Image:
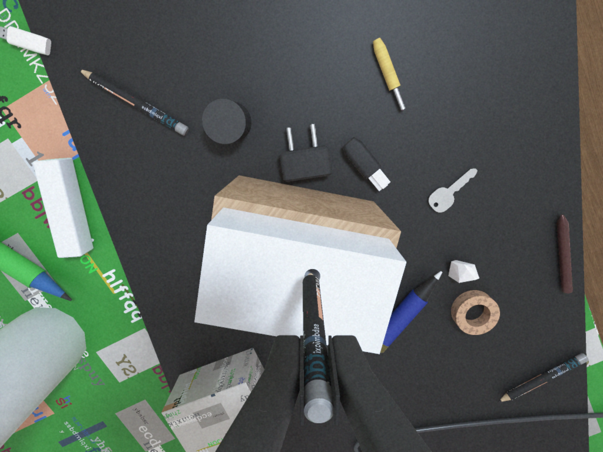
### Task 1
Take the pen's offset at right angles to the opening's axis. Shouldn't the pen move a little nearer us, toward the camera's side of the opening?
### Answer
No

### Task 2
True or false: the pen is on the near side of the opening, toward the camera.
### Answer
True

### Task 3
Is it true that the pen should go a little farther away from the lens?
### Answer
Yes

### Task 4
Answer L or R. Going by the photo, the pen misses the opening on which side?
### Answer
L

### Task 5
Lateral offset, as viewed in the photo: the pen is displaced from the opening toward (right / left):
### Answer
Left
